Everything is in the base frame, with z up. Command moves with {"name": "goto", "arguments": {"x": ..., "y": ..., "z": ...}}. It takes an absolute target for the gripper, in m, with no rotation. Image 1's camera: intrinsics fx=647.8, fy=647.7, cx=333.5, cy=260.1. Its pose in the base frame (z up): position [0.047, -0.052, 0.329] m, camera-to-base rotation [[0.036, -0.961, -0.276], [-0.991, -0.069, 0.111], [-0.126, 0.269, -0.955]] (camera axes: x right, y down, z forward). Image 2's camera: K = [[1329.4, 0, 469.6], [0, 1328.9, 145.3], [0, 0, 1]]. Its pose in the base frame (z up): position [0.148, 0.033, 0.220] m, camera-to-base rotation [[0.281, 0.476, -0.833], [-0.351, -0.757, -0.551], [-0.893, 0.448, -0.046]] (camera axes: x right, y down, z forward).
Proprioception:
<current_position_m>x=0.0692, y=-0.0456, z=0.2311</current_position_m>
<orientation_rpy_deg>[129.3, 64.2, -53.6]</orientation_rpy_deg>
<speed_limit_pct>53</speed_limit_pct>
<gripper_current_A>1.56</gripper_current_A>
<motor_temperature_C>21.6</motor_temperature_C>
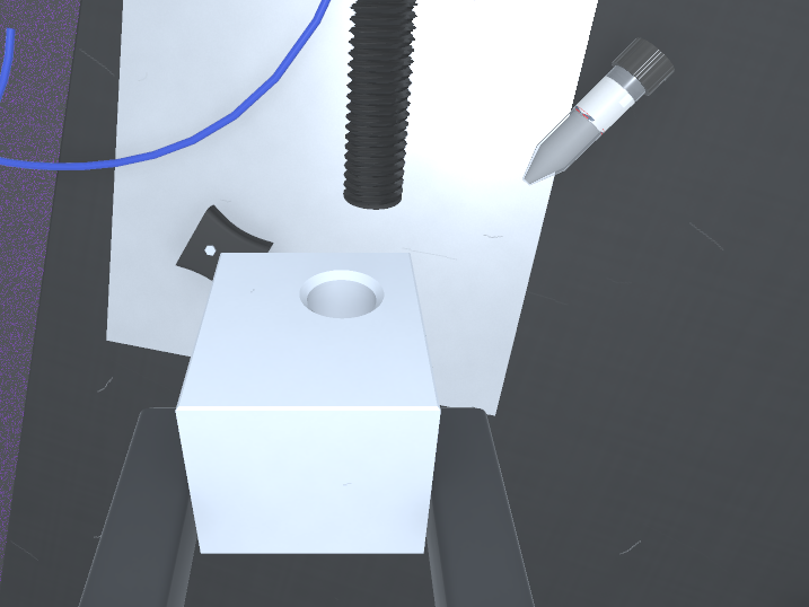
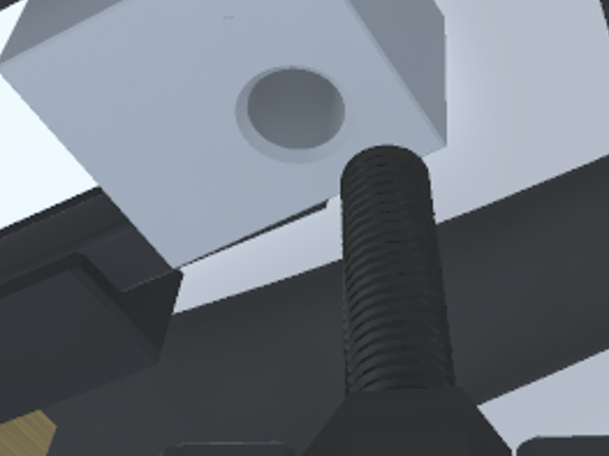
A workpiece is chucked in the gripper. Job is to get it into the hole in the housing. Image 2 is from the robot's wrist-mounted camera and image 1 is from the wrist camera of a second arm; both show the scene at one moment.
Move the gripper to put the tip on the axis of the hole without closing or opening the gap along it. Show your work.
Now at x=0.0692, y=-0.0456, z=0.2311
Move by x=-0.0028, y=0.0038, z=0.0096
x: 0.0692 - 0.0028 = 0.0664
y: -0.0456 + 0.0038 = -0.0418
z: 0.2311 + 0.0096 = 0.2407
Answer: {"name": "goto", "arguments": {"x": 0.0664, "y": -0.0418, "z": 0.2407}}
